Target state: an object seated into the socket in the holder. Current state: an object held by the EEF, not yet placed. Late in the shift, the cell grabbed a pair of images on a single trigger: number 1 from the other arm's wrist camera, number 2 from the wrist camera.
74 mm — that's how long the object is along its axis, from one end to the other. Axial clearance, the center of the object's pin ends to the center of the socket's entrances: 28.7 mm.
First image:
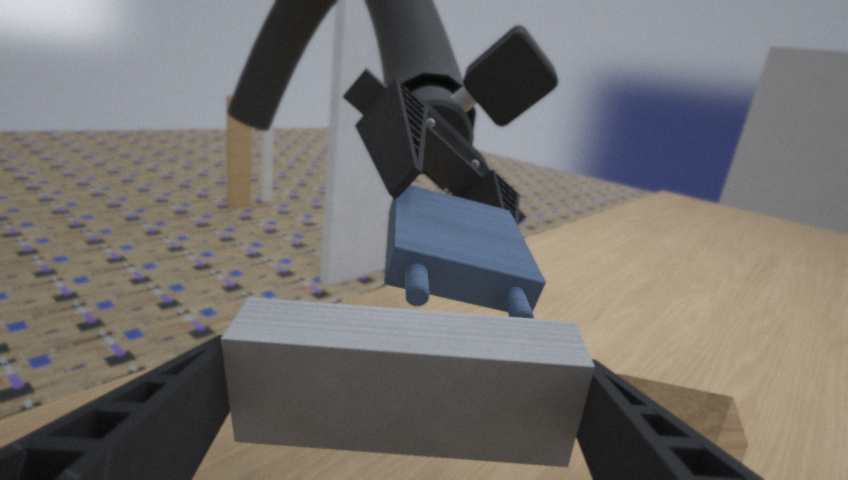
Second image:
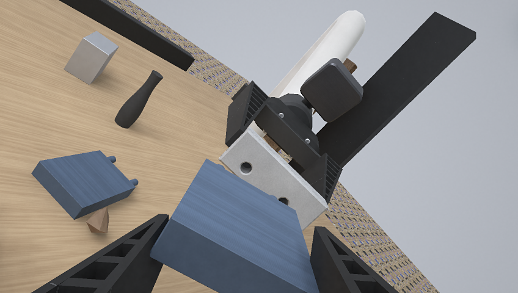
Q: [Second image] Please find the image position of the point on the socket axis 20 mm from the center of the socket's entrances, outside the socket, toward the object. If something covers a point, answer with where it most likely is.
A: [263, 197]
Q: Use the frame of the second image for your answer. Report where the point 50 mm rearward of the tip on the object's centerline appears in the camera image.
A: [240, 234]
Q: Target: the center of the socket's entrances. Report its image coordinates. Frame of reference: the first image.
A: [421, 373]
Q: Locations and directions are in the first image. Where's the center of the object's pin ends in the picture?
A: [471, 309]
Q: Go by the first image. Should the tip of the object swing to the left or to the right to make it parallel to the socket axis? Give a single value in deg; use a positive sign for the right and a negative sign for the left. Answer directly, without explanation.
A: -4
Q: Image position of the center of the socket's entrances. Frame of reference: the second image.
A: [264, 186]
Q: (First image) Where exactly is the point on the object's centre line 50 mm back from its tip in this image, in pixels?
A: [454, 235]
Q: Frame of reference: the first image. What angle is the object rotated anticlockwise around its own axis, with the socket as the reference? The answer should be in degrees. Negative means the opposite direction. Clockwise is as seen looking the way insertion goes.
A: 12
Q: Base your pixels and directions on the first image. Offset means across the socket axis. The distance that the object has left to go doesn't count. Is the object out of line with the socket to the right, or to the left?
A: right
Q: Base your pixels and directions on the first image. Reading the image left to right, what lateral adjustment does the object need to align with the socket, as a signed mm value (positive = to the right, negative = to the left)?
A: -13 mm
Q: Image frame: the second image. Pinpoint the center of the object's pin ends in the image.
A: [245, 185]
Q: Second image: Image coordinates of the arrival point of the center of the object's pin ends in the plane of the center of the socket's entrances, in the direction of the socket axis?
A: [249, 171]
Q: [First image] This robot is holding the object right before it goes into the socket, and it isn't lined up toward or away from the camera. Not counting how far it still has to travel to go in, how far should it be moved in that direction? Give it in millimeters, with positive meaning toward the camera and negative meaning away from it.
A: +1 mm
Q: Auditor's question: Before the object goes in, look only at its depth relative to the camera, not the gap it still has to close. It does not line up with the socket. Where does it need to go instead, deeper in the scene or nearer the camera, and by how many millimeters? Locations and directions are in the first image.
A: Nearer the camera, 1 mm
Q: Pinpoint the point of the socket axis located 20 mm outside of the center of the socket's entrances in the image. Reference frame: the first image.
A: [424, 323]
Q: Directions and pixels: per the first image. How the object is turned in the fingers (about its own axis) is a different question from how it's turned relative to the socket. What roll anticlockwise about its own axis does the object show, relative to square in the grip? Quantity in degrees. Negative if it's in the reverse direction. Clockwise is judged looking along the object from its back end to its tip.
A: -27
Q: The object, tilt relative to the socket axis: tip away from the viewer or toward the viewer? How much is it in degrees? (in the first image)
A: Away, 1°
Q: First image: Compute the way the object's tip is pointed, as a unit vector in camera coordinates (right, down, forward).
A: [0.04, 0.43, -0.90]
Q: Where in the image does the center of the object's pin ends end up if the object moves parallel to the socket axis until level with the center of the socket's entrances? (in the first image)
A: [477, 377]
